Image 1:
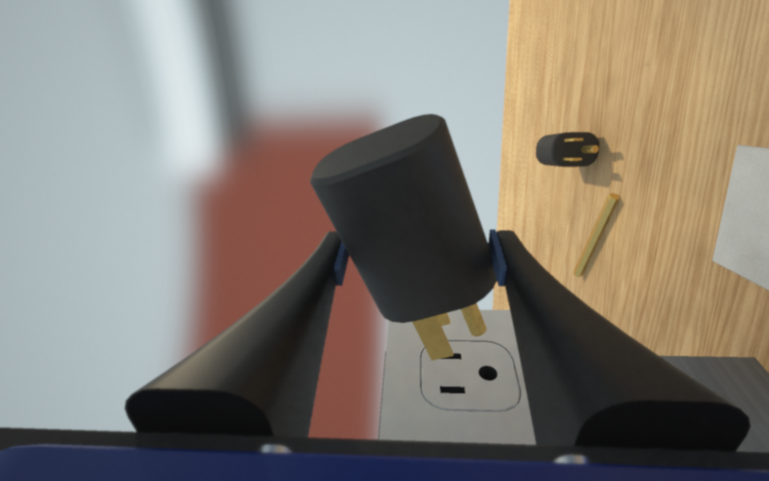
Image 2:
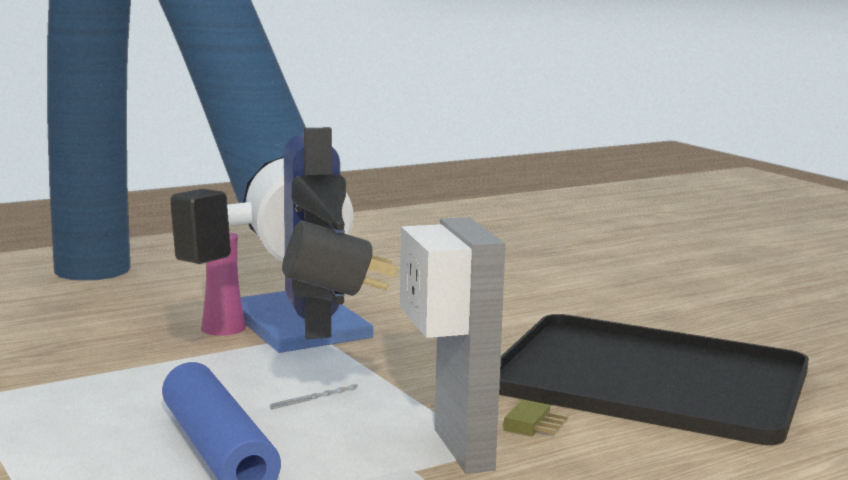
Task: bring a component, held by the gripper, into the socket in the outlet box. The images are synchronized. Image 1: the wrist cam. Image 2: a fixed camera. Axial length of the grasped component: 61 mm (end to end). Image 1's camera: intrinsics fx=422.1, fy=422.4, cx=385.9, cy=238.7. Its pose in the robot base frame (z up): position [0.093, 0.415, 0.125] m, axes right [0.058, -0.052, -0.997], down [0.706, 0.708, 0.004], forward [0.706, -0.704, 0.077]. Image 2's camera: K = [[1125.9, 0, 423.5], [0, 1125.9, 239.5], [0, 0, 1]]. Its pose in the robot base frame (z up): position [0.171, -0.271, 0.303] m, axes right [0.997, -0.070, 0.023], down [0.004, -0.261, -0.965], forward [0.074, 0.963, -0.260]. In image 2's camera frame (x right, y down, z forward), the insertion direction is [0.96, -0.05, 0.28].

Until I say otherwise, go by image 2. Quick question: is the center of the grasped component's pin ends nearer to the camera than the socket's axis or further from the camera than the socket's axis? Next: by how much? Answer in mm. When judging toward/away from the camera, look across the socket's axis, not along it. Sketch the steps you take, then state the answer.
Image 2: leading end at (390, 277), socket at (413, 280)
Image 1: leading end at (458, 336), socket at (468, 372)
Let g be the gap along the axis, d the offset away from image 2's camera, and s the offset downward in image 2
s ≈ -2.9 mm
In image 2 it looks 13.1 mm out along the axis: 0.96 g + 0.27 d = 13.1
In image 1 it looks 9.5 mm out along the axis: 0.65 g - 0.68 d + 0.35 s = 9.5
Solving: g = 14.2 mm, d = -1.9 mm
So: Nearer, 1.9 mm

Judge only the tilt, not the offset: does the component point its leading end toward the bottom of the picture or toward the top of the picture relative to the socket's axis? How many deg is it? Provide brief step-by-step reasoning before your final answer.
Leading end at (390, 277)
50 mm back along its center line: (310, 253)
If it were straight, that would be at (304, 282)
The difference has a component of 28.7 px toward the top of the picture
At about 1.78 px/mm, that's 28.7 / 1.78 = 16.1 mm
Its back end leans asin(16.1 / 50) = 19° that way, so its leading end points toward the bottom of the picture
So: Down, 19°

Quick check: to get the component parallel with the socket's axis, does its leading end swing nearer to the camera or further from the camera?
Nearer

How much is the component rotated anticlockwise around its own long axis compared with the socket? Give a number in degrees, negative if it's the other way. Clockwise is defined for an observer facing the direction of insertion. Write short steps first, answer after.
Across its leading end, its midline runs from (385, 290) to (395, 264)
Matched to the socket, that would run from (385, 290) to (395, 264)
So it's rolled about 0°
So: 0
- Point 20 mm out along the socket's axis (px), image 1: (472, 324)
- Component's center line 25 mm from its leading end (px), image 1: (429, 269)
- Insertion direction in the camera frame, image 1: [0.05, 0.84, 0.54]
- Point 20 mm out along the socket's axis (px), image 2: (380, 282)
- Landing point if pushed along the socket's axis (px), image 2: (414, 275)
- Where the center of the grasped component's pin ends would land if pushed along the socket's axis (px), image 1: (456, 369)

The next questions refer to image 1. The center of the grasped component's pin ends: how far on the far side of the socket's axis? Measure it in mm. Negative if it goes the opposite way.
0.5
